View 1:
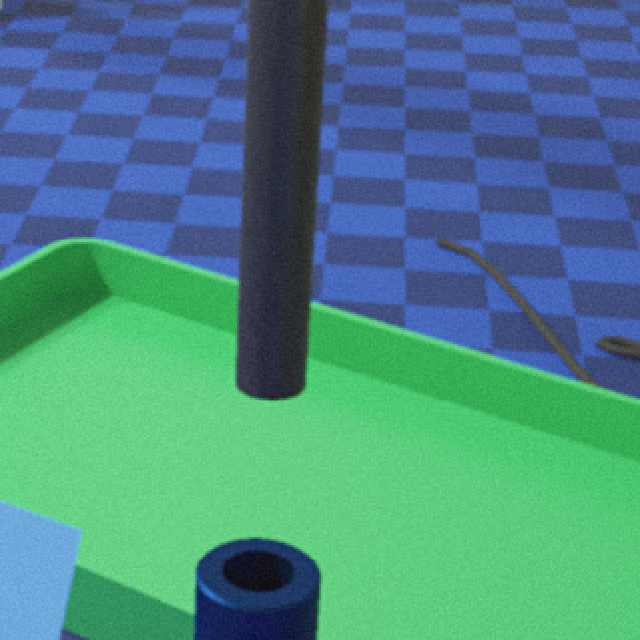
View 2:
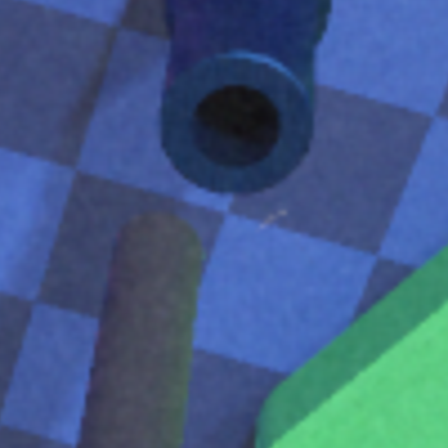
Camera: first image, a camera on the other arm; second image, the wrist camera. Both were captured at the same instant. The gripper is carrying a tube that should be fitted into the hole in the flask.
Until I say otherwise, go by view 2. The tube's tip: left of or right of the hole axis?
left
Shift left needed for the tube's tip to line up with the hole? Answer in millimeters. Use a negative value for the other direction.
-6
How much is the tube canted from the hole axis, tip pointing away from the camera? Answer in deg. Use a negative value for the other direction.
0
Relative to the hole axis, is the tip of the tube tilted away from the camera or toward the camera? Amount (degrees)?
0 degrees
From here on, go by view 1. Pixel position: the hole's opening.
(258, 571)
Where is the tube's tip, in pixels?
(270, 383)
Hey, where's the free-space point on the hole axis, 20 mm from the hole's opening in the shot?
(264, 434)
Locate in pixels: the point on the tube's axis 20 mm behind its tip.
(278, 223)
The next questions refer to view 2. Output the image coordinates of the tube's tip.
(157, 252)
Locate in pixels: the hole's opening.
(235, 126)
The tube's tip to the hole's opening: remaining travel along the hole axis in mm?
30 mm
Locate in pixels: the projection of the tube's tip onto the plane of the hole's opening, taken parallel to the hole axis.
(177, 117)
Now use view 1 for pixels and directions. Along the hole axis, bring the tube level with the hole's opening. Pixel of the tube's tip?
(261, 599)
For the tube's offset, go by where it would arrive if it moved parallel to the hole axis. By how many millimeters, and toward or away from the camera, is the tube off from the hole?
6 mm toward the camera.
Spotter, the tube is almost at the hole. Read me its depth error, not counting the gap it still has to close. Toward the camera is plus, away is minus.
+6 mm
